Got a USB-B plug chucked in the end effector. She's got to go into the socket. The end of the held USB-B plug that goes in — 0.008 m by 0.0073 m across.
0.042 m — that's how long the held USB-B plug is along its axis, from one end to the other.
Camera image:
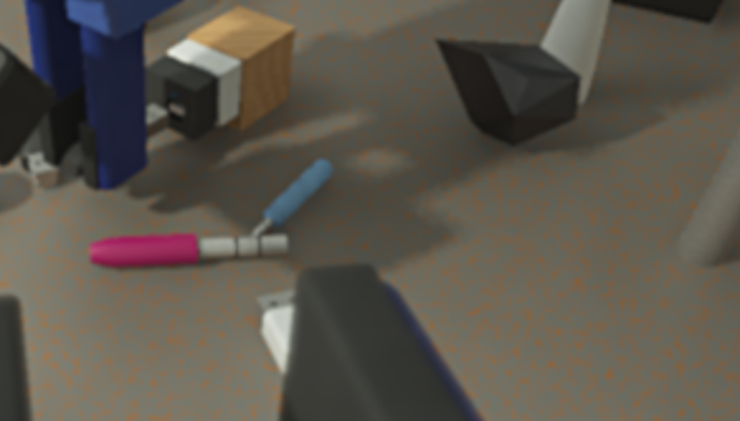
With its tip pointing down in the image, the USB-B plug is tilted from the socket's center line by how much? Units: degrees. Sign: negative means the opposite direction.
3

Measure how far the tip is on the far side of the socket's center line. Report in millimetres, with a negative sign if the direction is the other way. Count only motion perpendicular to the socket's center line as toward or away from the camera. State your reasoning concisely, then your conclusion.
Tip at (161, 116), socket at (175, 111)
Gap along the axis ≈ 10.2 mm
Pushed straight in, it lands at (180, 104)
Its miss has a component of 7.4 px toward the camera
Scale that way ≈ 1.79 px/mm
Offset = 7.4 / 1.79 = 4.1 mm
Answer: -4.1

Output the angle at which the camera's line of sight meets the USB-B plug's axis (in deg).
55°

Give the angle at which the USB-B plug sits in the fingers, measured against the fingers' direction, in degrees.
90°

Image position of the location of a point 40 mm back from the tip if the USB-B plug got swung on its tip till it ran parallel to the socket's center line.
(81, 167)
